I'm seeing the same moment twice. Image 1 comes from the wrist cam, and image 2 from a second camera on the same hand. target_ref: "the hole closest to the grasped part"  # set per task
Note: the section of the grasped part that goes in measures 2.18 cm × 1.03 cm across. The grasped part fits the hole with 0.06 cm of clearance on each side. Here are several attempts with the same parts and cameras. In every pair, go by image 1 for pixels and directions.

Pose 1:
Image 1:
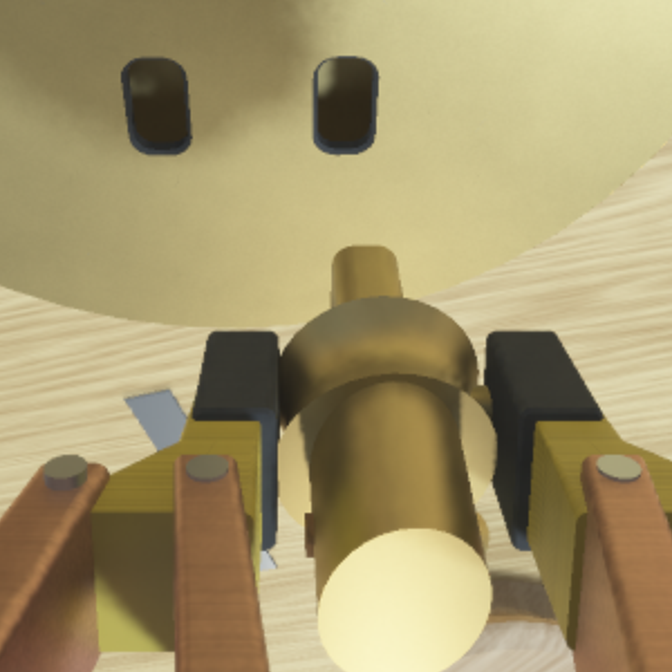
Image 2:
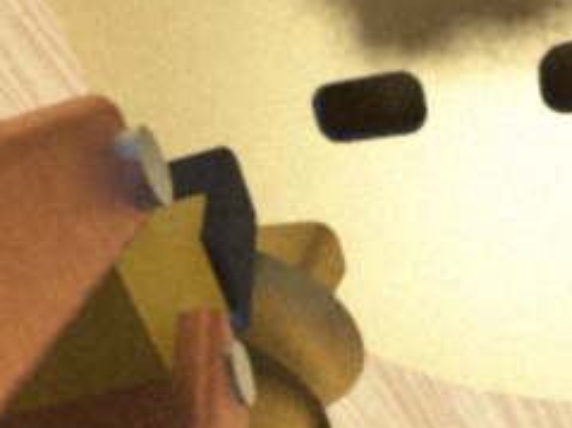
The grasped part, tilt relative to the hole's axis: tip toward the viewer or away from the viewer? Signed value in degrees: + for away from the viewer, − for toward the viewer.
+1

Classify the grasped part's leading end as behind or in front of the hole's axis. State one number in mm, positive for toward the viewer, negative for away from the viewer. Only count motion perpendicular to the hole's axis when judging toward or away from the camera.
+2.4

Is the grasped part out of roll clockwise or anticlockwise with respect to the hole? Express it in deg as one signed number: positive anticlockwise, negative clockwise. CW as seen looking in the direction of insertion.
0

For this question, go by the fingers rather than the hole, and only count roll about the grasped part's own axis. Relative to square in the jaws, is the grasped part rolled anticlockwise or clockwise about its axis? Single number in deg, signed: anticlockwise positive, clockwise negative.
0
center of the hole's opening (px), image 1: (345, 107)

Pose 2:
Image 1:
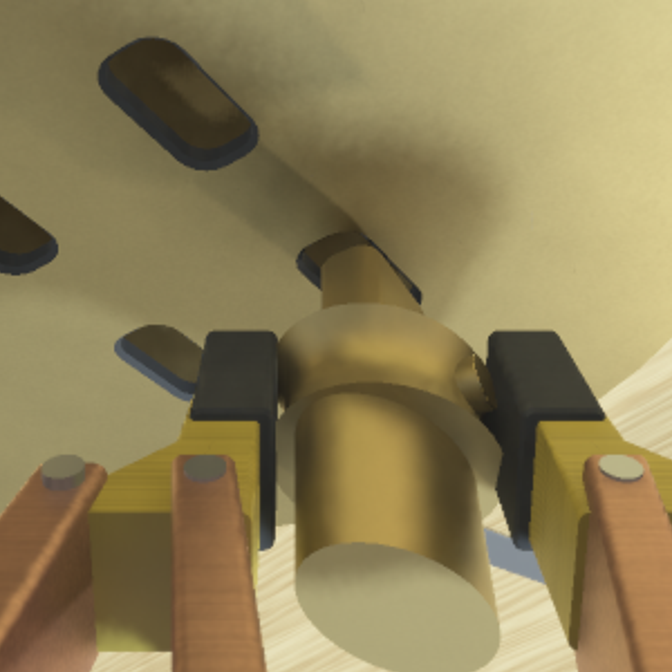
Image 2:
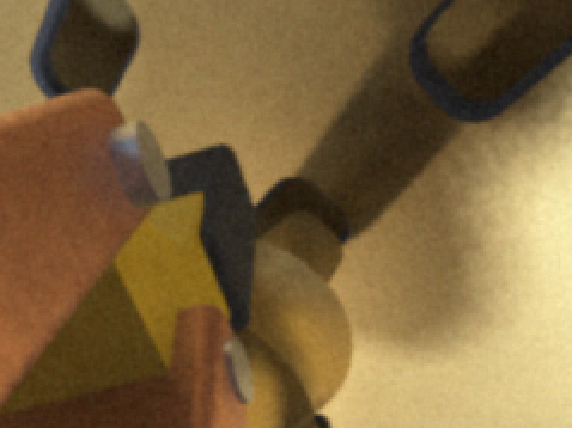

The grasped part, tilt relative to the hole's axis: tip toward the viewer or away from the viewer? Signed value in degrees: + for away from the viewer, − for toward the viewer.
+5

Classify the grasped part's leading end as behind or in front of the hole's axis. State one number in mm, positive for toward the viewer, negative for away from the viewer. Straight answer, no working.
+1.0

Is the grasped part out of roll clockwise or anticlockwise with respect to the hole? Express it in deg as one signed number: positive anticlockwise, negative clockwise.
-4

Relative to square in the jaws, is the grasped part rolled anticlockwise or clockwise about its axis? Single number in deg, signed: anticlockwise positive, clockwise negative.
+31
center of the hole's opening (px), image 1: (360, 280)
